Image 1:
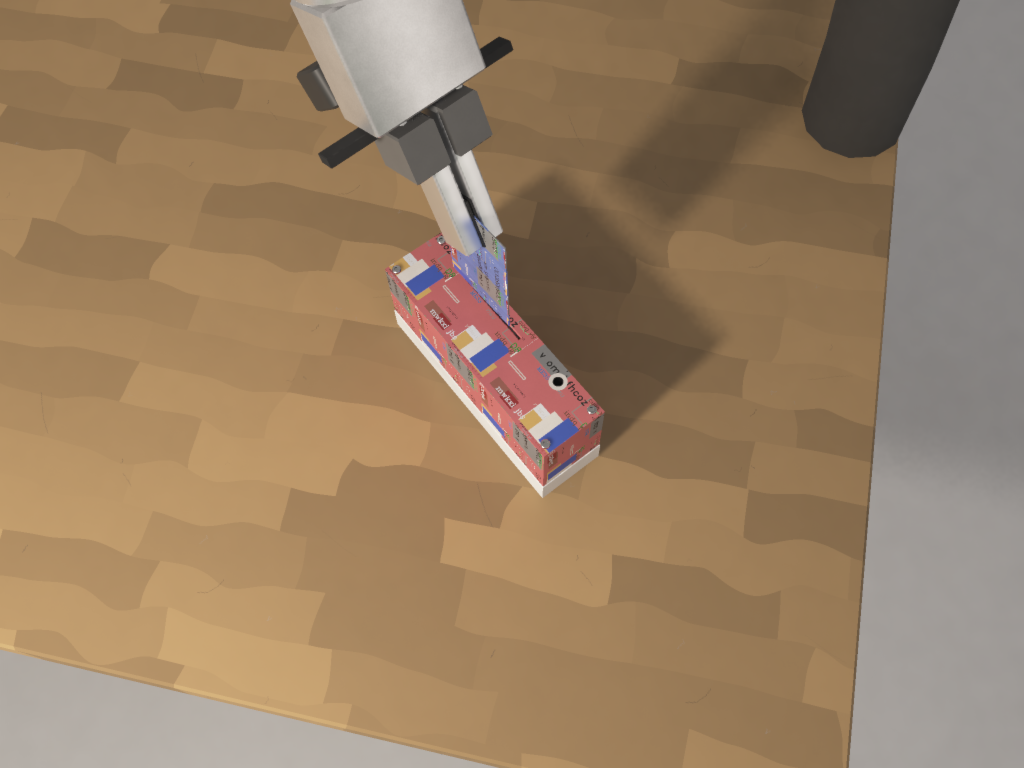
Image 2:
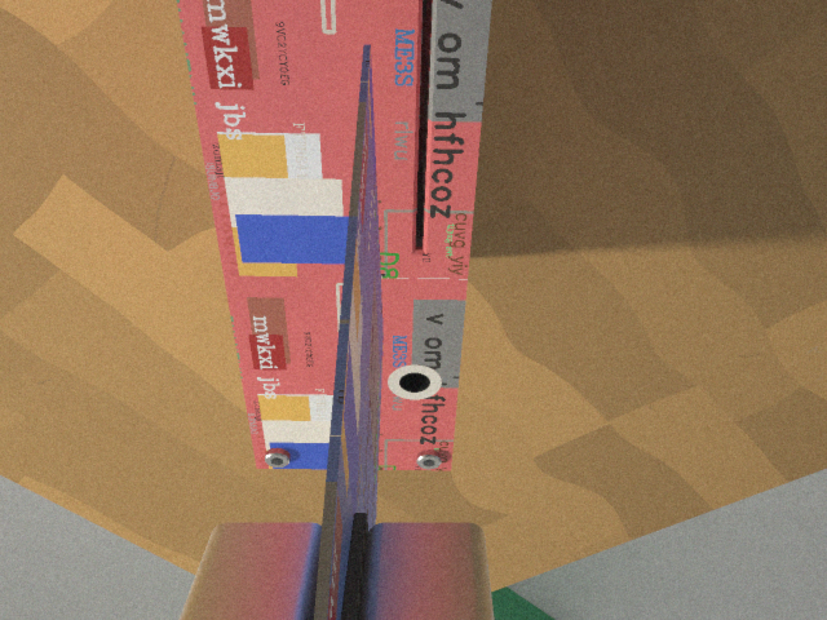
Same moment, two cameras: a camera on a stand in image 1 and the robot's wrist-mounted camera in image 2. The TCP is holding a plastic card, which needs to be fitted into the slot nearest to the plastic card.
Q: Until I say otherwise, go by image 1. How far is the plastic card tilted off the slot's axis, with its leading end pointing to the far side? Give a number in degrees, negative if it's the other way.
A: 0
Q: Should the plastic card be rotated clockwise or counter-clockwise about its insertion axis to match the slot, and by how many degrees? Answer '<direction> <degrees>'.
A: clockwise 2
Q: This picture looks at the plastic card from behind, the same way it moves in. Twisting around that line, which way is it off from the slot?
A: Counterclockwise.
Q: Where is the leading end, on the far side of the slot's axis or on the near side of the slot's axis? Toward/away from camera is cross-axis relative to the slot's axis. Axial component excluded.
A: near side
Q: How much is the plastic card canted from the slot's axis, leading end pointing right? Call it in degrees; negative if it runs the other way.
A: 0
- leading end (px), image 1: (481, 295)
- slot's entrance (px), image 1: (493, 308)
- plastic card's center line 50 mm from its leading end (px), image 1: (476, 251)
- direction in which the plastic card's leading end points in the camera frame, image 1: [0.02, 0.41, 0.91]
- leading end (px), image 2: (375, 210)
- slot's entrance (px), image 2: (423, 129)
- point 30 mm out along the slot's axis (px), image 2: (424, 251)
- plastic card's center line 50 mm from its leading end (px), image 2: (358, 502)
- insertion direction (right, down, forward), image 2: [-0.01, -0.71, 0.70]
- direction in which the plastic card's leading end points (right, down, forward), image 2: [0.00, -0.71, 0.70]
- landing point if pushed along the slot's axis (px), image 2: (379, 122)
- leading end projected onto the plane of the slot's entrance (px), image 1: (482, 313)
